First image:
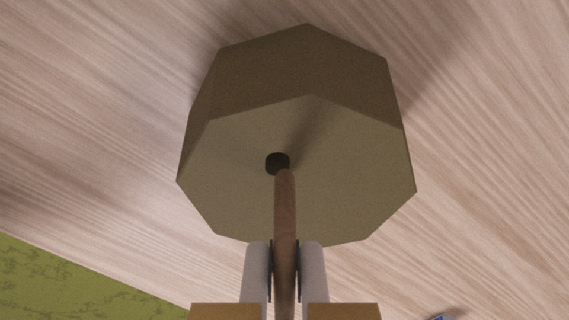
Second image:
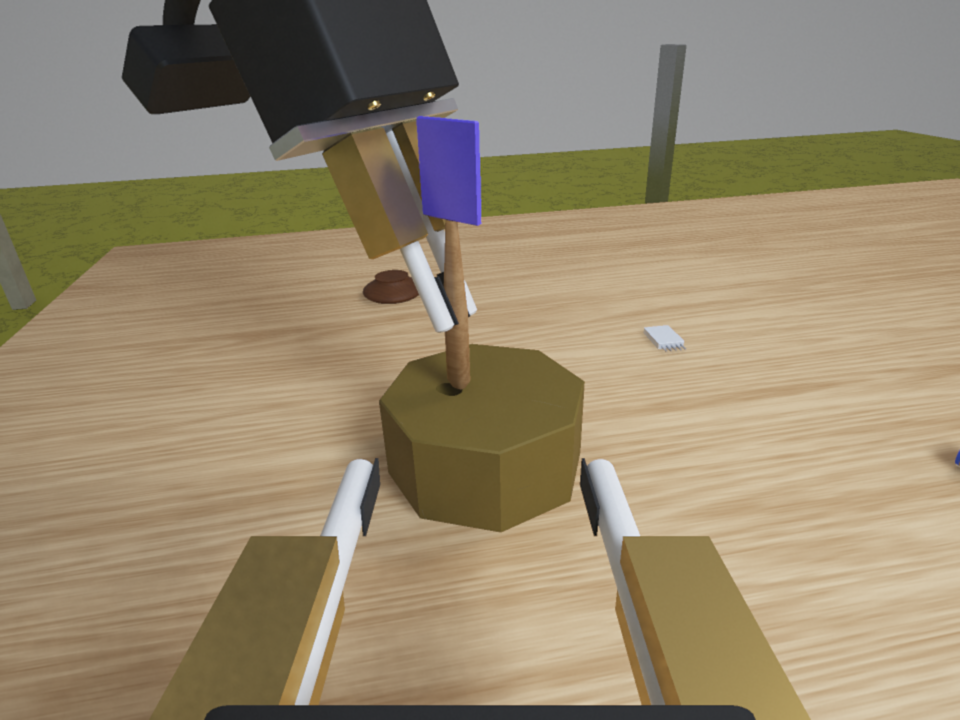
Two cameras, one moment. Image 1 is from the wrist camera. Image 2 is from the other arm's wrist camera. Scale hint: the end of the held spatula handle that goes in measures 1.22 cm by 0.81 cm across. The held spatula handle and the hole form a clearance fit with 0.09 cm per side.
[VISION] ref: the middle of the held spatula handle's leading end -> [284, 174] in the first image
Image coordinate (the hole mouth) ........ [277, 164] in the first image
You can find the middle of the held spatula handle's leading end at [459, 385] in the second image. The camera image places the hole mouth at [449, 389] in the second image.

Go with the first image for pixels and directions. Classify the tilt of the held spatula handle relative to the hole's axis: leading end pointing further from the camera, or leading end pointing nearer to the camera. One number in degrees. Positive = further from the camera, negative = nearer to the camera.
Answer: -1
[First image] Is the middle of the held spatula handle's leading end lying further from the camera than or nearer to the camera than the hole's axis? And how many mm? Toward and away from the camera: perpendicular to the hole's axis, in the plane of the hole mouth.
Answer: Further, 4.0 mm
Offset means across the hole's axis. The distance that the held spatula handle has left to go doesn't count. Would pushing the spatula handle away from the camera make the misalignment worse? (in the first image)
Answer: Yes
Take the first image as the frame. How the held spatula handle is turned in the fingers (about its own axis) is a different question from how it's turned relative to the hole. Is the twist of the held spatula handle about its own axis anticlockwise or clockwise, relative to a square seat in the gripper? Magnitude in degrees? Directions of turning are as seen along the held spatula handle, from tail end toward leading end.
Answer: Clockwise, 4 degrees
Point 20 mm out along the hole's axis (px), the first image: [277, 204]
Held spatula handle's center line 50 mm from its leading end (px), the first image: [284, 289]
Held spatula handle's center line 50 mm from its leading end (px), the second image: [454, 290]
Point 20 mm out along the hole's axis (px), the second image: [446, 353]
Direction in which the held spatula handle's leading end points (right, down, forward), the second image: [0.02, 0.87, 0.49]
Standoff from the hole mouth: 1.8 mm
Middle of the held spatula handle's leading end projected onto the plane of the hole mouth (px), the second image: [459, 389]
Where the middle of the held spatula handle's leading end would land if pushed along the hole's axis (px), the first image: [284, 171]
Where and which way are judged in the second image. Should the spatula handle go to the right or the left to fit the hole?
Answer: It should go to the left.
